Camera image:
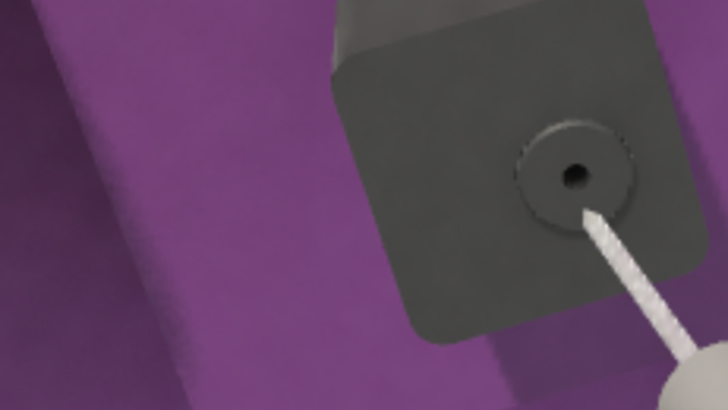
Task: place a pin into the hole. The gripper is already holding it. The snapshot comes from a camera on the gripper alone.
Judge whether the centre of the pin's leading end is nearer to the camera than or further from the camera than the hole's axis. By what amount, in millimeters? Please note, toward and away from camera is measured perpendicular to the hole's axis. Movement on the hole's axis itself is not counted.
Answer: 0.0 mm
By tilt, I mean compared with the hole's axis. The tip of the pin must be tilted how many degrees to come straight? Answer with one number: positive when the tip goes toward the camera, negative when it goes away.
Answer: -3°
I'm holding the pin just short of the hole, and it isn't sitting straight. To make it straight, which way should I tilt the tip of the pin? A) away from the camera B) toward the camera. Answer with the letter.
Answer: A
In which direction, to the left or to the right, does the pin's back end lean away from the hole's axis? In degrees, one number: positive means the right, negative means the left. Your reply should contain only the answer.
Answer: 9
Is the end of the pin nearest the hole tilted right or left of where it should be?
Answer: left
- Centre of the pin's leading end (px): [585, 210]
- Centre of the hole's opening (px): [576, 177]
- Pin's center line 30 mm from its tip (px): [687, 354]
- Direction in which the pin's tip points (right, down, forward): [-0.33, -0.32, 0.89]
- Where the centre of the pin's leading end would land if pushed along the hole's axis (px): [576, 177]
